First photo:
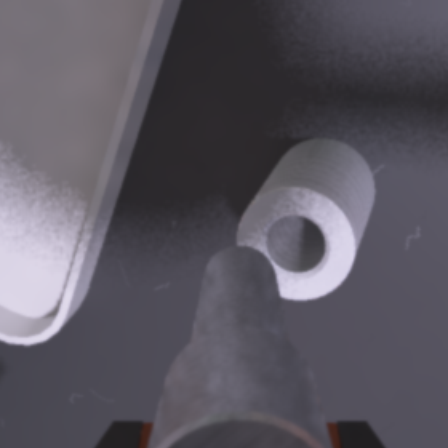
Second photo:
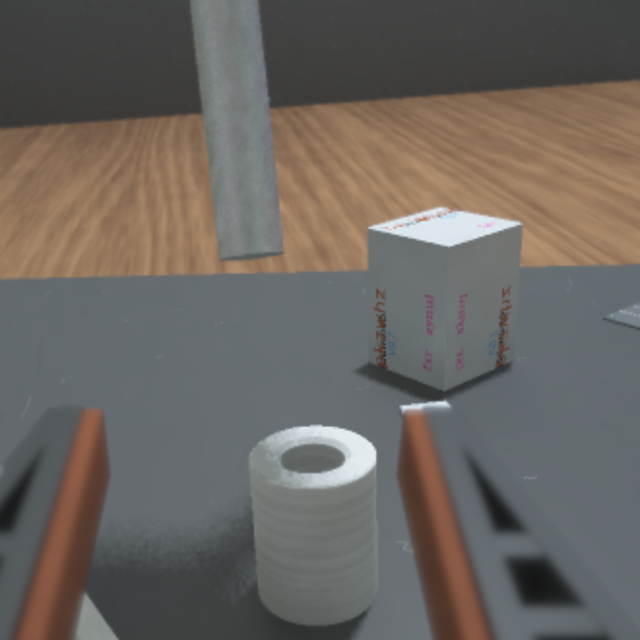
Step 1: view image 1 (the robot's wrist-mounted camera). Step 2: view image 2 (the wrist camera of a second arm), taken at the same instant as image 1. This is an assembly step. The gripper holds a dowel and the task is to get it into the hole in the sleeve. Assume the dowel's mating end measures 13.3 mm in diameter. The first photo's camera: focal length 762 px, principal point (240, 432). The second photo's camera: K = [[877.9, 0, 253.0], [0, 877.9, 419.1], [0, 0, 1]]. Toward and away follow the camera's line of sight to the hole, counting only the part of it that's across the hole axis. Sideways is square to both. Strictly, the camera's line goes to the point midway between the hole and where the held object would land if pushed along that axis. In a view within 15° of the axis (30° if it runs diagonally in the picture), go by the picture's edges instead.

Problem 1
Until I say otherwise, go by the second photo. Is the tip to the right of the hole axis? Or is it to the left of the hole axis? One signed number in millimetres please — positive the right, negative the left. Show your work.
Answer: Tip at (251, 256), hole at (312, 454)
Gap along the axis ≈ 43.0 mm
Pushed straight in, it lands at (264, 444)
Its miss has a component of 47.4 px to the left
Scale that way ≈ 4.54 px/mm
Offset = 47.4 / 4.54 = 10.4 mm
Answer: -10.4
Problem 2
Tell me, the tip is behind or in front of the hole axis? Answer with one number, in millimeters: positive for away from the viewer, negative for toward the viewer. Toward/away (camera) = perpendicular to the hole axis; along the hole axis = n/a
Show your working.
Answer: The second photo: tip at (251, 256), hole at (312, 454)
The first photo: tip at (240, 282), hole at (294, 246)
Let g be the gap along the axis, d the offset away from the second photo's camera, and s the offset to the right in the second photo
s ≈ -10.5 mm
In the second photo it looks 40.3 mm out along the axis: 0.88 g + 0.48 d + 0.02 s = 40.3
In the first photo it looks 10.0 mm out along the axis: 0.45 g - 0.76 d + 0.47 s = 10.0
Solving: g = 42.9 mm, d = 5.7 mm
Answer: +5.7
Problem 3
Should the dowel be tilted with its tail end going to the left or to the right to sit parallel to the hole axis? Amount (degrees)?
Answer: 3 degrees right
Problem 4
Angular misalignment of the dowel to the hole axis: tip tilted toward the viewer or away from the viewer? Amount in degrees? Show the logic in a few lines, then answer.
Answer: If it were straight, the dowel would be seen about 74° from end-on
It's seen about 95° from end-on
Its tail end leans 95 - 74 = 21° away from the viewer, so its tip points toward the viewer
Answer: 21 degrees toward
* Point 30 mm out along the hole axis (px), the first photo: (263, 308)
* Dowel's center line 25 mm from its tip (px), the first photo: (240, 320)
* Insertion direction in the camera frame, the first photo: [0.26, -0.60, 0.76]
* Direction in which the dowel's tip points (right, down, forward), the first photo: [0.00, -0.40, 0.91]
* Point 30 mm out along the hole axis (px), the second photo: (307, 324)
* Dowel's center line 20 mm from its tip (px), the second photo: (240, 155)
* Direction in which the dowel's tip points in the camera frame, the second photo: [0.11, 0.99, 0.10]
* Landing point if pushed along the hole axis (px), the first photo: (291, 195)
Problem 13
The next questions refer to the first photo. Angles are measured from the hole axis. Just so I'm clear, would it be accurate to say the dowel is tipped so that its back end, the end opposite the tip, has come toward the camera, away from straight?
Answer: Yes
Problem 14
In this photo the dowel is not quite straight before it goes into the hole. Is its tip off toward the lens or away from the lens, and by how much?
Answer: Away from the lens, 20°
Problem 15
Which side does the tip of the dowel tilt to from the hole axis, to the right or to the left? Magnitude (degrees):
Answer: 7 degrees left
